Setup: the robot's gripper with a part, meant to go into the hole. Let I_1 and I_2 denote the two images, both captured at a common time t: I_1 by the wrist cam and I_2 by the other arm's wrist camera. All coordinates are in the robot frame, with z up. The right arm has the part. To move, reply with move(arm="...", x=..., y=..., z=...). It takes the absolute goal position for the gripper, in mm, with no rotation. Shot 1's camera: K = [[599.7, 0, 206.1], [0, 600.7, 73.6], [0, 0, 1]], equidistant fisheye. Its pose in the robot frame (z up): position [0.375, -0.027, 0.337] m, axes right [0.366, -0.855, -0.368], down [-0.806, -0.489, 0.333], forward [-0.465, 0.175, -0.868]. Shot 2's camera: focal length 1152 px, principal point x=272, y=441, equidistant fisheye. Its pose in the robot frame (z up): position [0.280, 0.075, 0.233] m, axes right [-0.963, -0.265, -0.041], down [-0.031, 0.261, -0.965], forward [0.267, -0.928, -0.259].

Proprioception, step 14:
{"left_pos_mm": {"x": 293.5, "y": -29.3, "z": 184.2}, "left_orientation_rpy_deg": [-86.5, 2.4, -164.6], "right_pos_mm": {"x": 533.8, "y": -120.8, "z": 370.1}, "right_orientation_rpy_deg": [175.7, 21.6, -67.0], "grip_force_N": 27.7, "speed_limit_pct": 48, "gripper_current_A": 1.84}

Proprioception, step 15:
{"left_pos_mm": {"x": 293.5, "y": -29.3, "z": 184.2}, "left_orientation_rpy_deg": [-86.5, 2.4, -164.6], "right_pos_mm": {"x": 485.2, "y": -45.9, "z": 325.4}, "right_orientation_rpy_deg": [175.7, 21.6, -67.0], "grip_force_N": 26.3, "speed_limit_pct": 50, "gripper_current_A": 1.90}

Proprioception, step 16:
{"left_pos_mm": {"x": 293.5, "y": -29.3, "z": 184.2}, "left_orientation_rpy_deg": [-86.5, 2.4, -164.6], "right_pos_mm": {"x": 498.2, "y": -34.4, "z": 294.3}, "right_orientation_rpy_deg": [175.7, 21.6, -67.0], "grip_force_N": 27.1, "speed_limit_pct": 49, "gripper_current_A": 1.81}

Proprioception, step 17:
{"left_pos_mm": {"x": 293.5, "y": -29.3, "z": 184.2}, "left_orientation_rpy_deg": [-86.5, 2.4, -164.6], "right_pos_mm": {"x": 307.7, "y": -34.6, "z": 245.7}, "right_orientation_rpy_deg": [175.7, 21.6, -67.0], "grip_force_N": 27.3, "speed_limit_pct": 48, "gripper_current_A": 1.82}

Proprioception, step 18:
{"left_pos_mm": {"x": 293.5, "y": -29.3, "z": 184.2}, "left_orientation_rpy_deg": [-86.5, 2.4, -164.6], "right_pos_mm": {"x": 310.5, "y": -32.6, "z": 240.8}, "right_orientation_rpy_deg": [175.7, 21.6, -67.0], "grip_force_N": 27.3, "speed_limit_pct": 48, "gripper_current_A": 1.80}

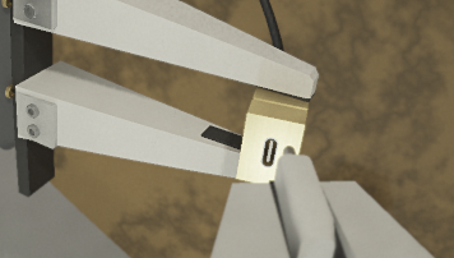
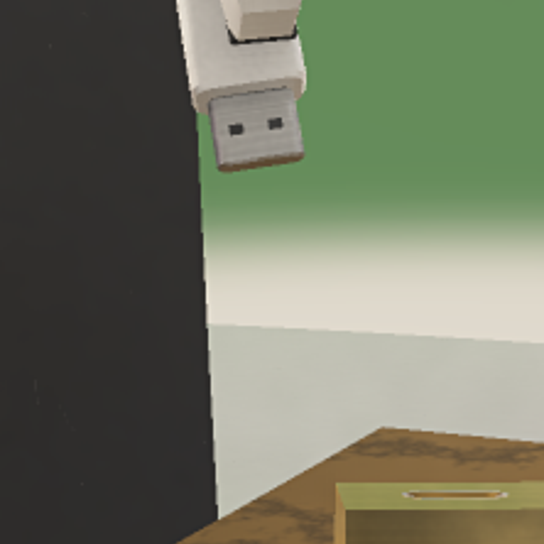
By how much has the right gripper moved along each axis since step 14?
{"x": -223.3, "y": 88.2, "z": -129.3}
